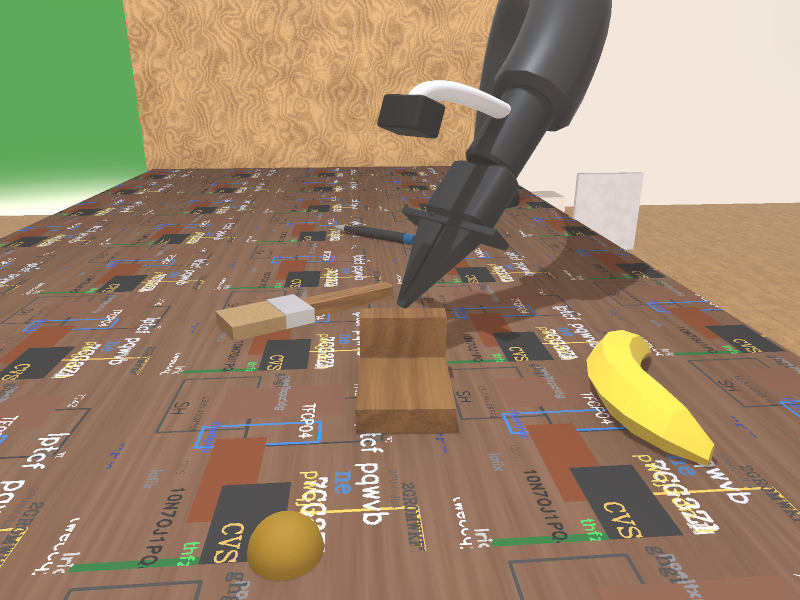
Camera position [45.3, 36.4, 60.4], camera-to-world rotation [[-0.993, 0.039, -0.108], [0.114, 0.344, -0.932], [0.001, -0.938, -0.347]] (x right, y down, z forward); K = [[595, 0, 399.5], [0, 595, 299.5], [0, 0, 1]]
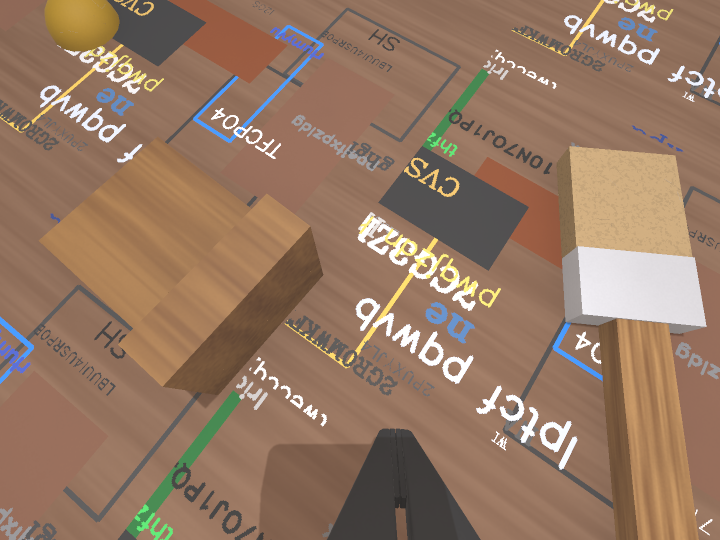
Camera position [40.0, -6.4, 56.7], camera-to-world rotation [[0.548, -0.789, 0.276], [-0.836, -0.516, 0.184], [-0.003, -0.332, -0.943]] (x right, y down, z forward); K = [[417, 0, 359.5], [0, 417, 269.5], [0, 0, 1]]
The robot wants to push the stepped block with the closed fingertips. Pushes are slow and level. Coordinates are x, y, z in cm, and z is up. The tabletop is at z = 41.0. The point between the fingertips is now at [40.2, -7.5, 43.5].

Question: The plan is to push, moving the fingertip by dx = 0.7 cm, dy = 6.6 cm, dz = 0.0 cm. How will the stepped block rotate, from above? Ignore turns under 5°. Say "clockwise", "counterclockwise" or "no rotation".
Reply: no rotation

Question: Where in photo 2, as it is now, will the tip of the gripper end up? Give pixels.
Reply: [235, 294]
